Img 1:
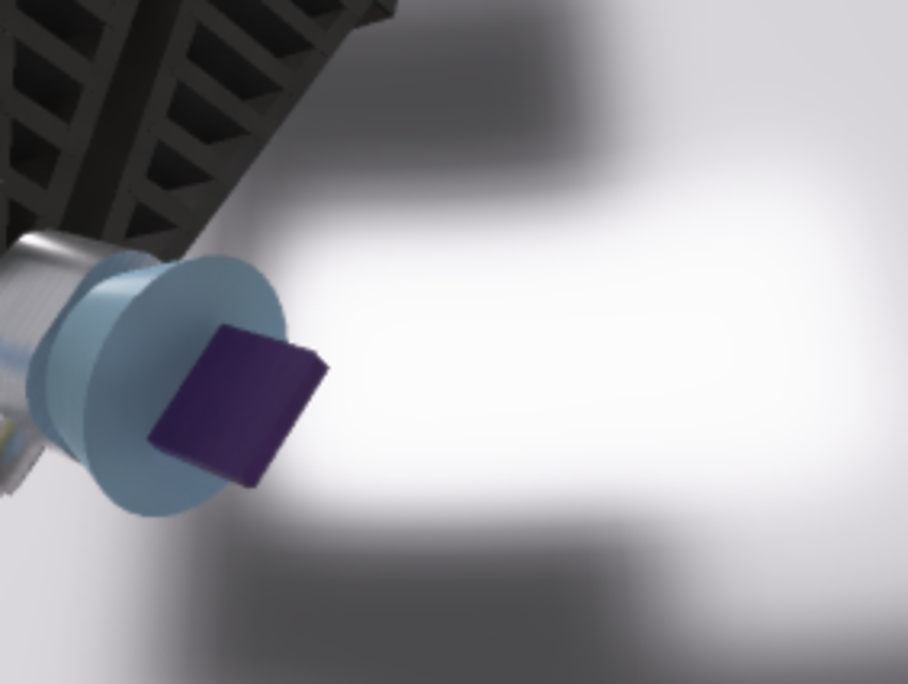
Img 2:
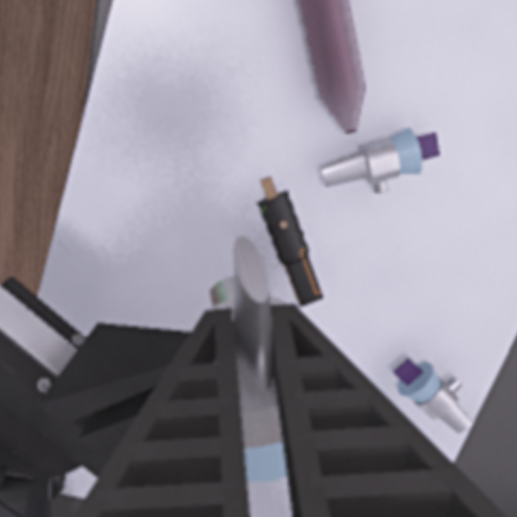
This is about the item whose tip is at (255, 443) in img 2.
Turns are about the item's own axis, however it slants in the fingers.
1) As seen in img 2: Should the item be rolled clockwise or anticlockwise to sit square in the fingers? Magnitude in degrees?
11° clockwise

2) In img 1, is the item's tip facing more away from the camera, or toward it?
Toward

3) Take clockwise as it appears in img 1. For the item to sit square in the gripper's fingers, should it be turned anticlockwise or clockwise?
Anticlockwise

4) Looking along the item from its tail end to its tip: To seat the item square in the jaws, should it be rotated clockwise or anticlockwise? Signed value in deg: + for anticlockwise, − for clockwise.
-11

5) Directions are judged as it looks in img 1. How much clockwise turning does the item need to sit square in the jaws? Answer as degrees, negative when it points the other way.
-11
